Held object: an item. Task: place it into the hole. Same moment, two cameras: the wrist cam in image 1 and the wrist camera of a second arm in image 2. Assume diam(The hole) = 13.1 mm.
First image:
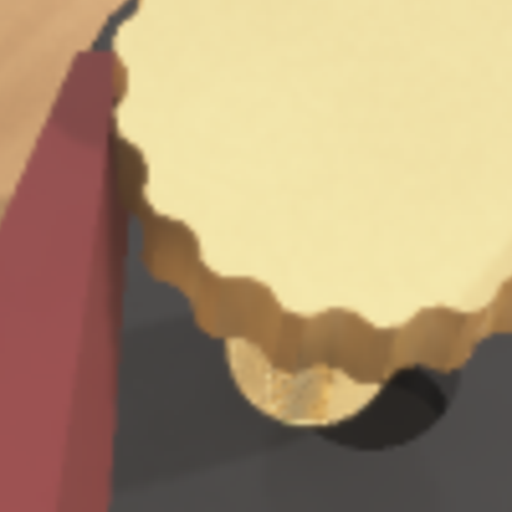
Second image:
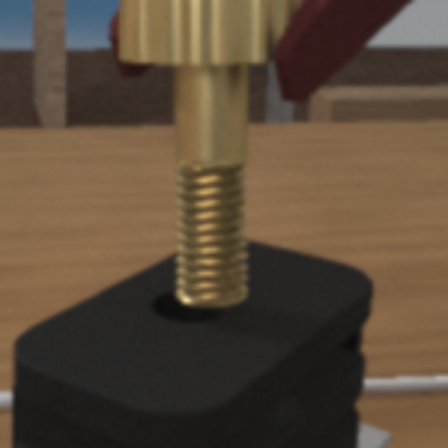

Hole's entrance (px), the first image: (370, 364)
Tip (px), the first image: (308, 349)
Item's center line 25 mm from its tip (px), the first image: (337, 232)
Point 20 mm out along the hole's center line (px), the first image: (369, 256)
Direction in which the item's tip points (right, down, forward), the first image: [-0.06, 0.35, 0.93]
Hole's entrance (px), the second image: (188, 306)
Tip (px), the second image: (211, 297)
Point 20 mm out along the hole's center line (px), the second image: (193, 194)
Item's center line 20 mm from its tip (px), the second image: (211, 179)
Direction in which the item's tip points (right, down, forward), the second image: [0.02, 0.98, 0.18]
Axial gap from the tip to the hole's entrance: 3 mm
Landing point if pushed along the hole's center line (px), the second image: (210, 313)
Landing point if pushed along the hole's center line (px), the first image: (309, 363)
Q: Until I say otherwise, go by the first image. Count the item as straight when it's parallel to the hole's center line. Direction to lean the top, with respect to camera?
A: Away from the camera.
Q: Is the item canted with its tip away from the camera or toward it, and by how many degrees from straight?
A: Tip away from the camera, 4°
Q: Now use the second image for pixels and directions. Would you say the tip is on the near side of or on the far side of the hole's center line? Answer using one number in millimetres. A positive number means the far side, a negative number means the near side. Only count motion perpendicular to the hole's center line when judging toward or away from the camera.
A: -2
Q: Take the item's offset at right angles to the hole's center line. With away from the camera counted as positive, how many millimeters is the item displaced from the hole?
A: -2 mm
